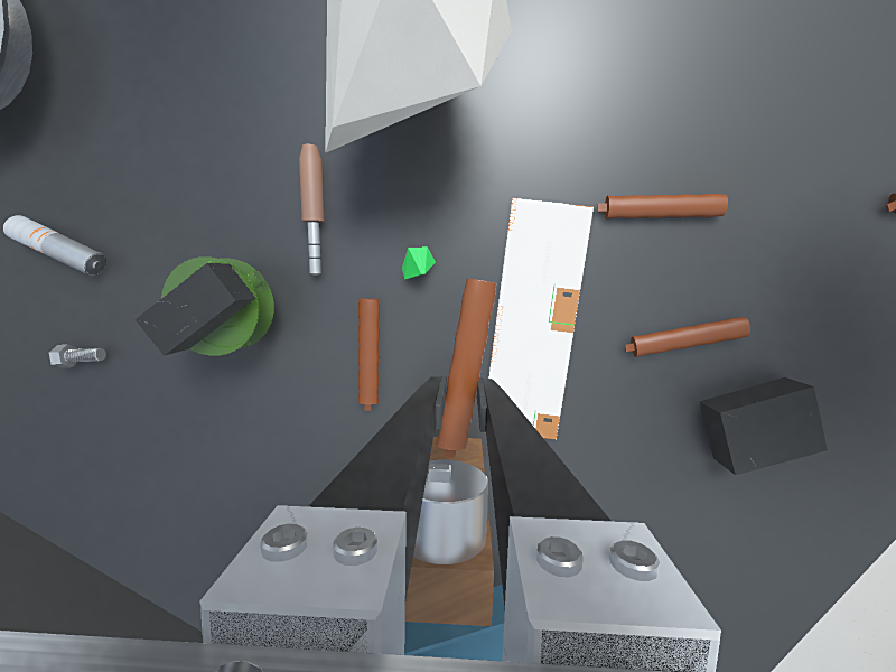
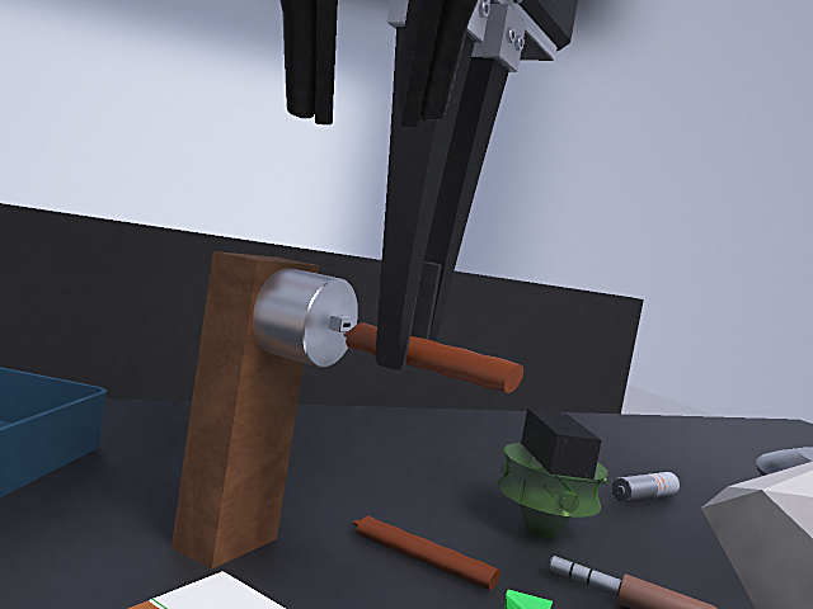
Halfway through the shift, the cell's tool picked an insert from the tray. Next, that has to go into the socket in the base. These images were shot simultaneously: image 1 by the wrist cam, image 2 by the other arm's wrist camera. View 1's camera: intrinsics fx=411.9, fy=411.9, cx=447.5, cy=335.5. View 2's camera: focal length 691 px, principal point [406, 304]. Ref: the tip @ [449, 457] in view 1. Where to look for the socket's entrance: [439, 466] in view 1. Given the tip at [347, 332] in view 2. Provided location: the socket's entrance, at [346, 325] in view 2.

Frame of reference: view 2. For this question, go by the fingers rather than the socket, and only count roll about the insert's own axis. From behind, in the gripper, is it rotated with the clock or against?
against

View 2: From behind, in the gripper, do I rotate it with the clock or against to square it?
with

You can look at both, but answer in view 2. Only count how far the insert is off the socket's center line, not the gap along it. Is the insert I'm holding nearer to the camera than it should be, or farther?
It's nearer than it should be.

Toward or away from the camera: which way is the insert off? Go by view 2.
Toward the camera

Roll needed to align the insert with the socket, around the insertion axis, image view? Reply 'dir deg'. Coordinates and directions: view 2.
cw 25

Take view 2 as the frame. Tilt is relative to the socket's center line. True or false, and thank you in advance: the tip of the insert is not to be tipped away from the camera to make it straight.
True

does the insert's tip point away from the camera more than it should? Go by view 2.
yes
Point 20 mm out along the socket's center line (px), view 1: [441, 415]
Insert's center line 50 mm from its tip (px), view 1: [472, 328]
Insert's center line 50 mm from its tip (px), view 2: [464, 365]
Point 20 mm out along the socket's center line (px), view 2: [394, 336]
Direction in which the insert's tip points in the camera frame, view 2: [-0.78, -0.18, 0.60]
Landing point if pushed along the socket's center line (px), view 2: [340, 331]
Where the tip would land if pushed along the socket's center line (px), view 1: [449, 464]

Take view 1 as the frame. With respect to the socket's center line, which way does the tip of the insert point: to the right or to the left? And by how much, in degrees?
Left, 8°

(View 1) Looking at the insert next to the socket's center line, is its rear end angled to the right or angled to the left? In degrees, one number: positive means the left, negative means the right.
-8
